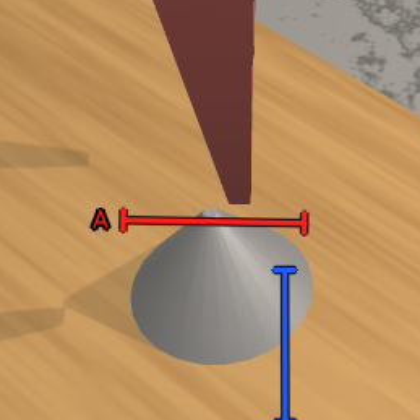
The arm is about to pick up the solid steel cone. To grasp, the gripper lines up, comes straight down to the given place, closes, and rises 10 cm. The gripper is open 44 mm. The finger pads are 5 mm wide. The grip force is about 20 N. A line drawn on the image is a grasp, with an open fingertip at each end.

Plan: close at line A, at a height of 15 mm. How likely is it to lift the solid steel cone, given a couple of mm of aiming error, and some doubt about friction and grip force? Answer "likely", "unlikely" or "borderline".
unlikely
